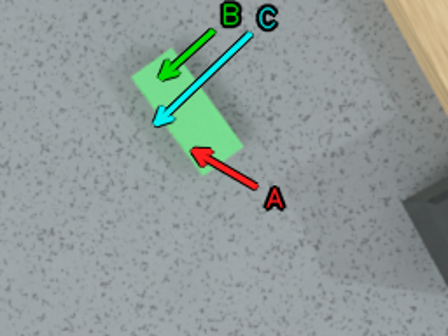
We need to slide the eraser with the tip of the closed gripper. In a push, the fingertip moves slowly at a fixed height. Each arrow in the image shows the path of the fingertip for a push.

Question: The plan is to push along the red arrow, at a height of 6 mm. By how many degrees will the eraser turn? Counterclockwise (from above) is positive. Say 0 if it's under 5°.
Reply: -25
